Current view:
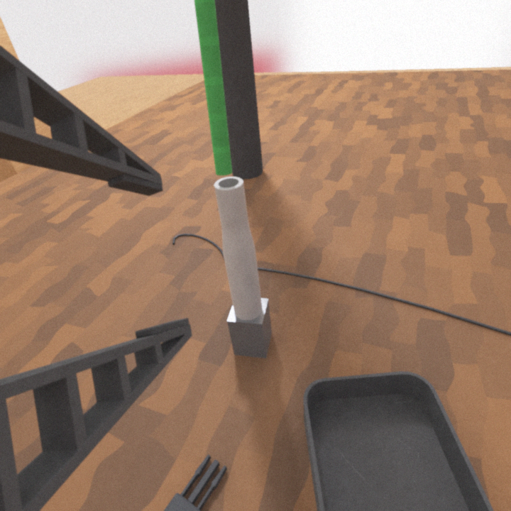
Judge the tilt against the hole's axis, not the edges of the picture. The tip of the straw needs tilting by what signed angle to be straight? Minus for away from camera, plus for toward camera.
-7°

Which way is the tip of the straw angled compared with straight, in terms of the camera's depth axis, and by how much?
Toward the camera, 7°

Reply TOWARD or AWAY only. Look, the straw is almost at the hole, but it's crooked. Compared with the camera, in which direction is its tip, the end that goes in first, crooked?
TOWARD

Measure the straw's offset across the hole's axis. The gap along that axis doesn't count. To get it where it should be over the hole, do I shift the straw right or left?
right

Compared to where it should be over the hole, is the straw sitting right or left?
left

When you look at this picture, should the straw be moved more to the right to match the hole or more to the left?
right

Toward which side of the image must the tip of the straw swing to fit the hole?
Right

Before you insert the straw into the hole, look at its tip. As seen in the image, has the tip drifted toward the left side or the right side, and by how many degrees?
The left side, 3 degrees

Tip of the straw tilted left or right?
Left
